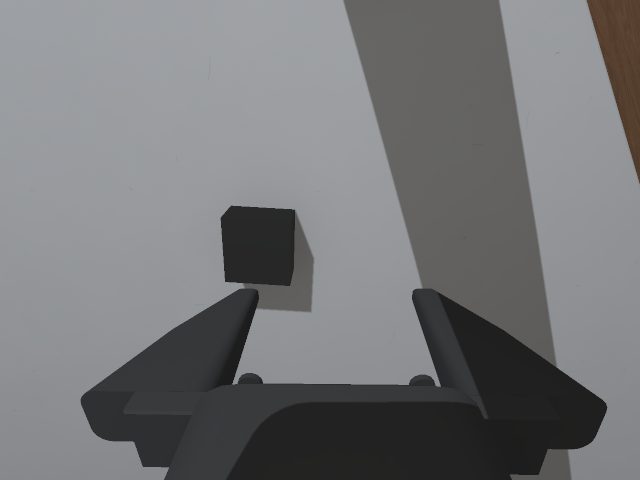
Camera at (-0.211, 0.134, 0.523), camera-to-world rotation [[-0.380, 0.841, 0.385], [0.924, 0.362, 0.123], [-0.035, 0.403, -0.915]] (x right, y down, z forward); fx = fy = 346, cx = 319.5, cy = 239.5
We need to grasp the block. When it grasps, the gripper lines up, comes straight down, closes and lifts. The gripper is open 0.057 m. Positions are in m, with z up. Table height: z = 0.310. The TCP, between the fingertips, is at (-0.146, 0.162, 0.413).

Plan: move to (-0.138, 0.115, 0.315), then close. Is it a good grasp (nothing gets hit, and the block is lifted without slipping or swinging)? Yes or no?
No

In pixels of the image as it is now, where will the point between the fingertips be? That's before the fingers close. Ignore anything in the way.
(259, 194)
